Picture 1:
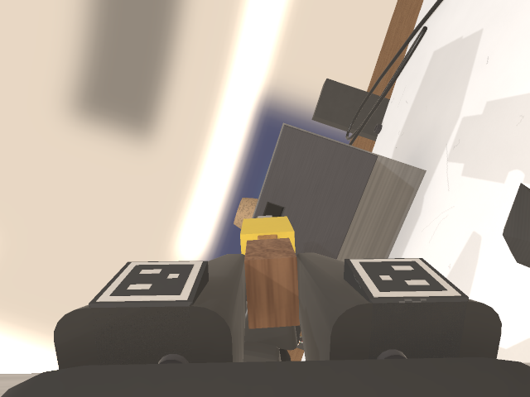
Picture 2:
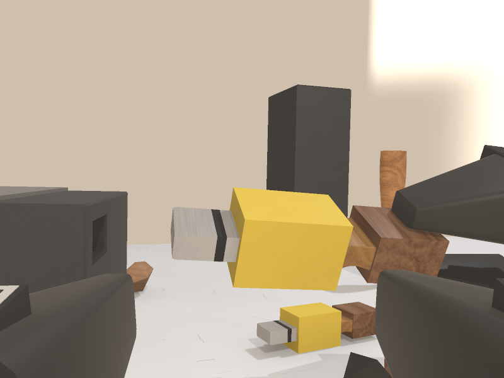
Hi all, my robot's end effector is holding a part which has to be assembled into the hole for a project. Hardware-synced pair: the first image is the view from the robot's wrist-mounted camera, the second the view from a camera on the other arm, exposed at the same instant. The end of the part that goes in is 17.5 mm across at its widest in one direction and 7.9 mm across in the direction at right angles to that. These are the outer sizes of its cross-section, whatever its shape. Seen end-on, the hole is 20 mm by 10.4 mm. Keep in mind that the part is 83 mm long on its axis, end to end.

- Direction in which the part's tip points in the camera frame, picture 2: [-0.97, -0.08, -0.23]

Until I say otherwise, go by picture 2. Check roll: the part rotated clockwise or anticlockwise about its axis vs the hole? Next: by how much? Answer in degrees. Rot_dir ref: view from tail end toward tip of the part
Anticlockwise, 21 degrees
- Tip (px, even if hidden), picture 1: (265, 230)
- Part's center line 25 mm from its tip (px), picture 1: (266, 242)
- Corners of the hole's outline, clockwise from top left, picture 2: (93, 223), (106, 216), (106, 250), (92, 262)
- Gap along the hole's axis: 21 mm

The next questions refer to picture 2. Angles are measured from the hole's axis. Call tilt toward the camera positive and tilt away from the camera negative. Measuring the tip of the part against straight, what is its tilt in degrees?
+6°
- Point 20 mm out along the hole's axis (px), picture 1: (269, 229)
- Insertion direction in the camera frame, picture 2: [-0.99, -0.02, -0.13]
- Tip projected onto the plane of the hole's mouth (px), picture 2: (99, 231)
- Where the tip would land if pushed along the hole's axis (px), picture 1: (267, 220)
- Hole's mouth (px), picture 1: (271, 220)
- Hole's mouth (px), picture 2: (100, 237)
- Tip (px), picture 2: (172, 231)

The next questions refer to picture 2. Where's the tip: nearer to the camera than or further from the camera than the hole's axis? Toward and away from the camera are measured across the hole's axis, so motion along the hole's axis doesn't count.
Nearer
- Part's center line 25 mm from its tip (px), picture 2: (255, 236)

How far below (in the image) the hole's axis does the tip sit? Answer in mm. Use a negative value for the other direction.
-2

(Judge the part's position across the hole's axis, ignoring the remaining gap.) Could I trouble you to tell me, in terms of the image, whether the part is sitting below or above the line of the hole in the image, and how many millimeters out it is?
Above, 2 mm
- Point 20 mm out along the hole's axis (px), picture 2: (170, 238)
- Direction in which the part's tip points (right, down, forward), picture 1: [-0.03, -0.13, 0.99]

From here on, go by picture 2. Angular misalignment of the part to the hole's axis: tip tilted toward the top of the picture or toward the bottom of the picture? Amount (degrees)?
Up, 3 degrees

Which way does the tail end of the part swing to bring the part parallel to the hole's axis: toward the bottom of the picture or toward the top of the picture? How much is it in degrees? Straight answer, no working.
Up, 3 degrees
